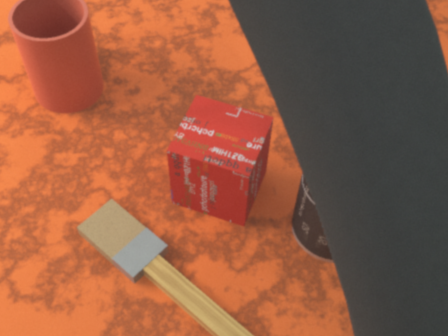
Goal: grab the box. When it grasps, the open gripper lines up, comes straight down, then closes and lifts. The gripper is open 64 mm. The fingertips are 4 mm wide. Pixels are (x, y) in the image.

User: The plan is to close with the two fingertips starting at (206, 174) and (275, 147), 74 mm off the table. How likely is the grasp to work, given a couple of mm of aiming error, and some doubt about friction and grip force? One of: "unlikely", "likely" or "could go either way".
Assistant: unlikely
